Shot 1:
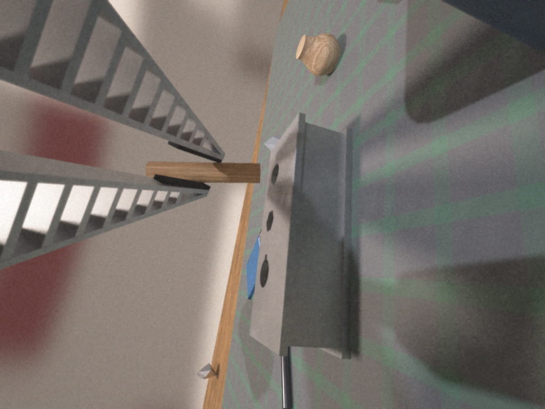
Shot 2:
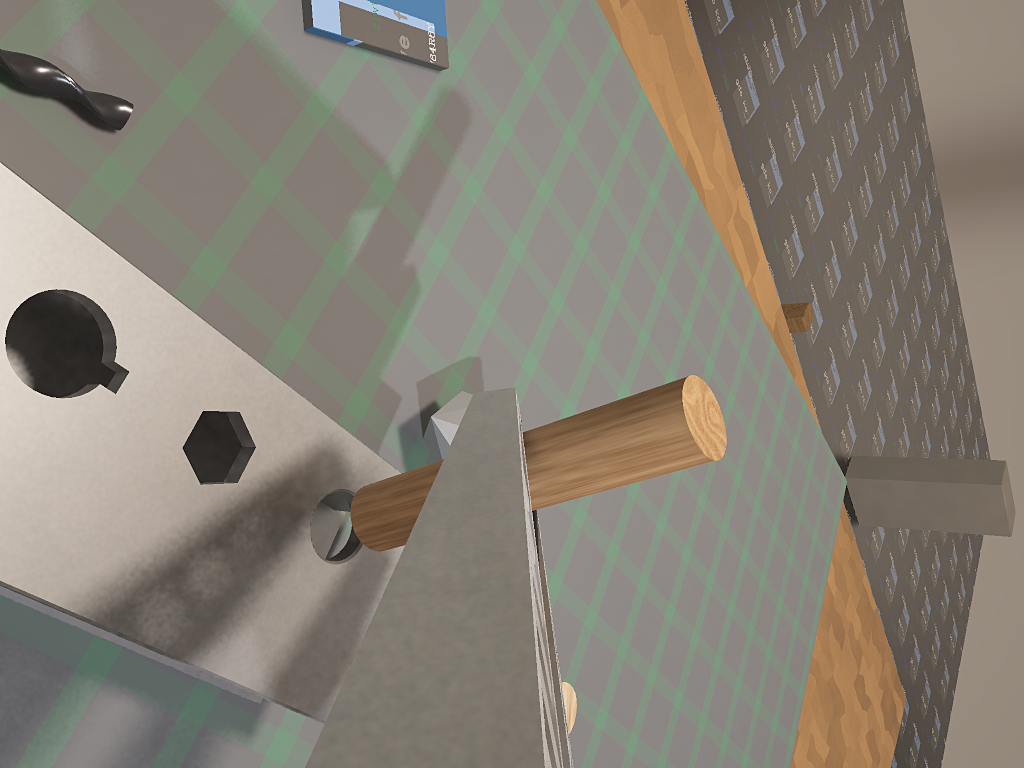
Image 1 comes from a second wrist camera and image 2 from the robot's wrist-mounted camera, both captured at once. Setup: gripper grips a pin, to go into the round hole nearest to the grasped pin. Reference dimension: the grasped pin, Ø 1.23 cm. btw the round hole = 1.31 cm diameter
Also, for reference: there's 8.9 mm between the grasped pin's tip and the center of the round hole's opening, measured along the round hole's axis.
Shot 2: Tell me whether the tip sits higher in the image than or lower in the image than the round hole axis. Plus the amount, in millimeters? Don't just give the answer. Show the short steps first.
Tip at (376, 517), round hole at (340, 526)
Gap along the axis ≈ 8.9 mm
Pushed straight in, it lands at (343, 514)
Its miss has a component of 12.7 px up in the image
Scale that way ≈ 5.41 px/mm
Offset = 12.7 / 5.41 = 2.3 mm
Answer: higher, 2.3 mm

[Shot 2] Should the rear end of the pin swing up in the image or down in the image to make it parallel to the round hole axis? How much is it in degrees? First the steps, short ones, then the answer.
Tip at (376, 517)
50 mm back along its center line: (604, 447)
If it were straight, that would be at (611, 543)
The difference has a component of 94.4 px up in the image
At about 6.81 px/mm, that's 94.4 / 6.81 = 13.9 mm
Its rear end leans asin(13.9 / 50) = 16° that way, so its tip points down in the image
Answer: down, 16 degrees

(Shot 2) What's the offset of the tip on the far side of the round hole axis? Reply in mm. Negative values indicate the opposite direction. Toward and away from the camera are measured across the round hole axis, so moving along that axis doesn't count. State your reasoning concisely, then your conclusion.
Shot 2: tip at (376, 517), round hole at (340, 526)
Shot 1: tip at (260, 173), round hole at (274, 174)
Let g be the gap along the axis, d the offset away from shot 2's camera, and s the offset downward in shot 2
s ≈ -2.4 mm
In shot 2 it looks 6.2 mm out along the axis: 0.66 g + 0.75 d + 0.01 s = 6.2
In shot 1 it looks 9.1 mm out along the axis: 0.96 g + 0.19 d - 0.18 s = 9.1
Solving: g = 8.9 mm, d = 0.4 mm
Answer: 0.4

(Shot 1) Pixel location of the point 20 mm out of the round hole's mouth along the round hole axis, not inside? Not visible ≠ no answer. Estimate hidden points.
(243, 167)

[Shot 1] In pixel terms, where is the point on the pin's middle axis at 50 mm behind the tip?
(177, 172)

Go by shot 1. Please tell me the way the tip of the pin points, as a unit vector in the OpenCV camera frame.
[1.00, 0.00, 0.07]

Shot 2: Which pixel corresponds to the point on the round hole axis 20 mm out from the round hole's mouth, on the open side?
(416, 535)

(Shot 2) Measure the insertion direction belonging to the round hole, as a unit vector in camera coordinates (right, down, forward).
[-0.78, 0.02, 0.62]

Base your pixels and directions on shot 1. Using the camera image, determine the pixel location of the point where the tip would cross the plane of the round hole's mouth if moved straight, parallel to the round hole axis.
(273, 176)

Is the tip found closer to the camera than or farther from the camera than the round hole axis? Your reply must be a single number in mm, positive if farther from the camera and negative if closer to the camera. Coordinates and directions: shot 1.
2.0

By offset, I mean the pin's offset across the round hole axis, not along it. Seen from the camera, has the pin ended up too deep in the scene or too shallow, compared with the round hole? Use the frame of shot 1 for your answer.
Too deep
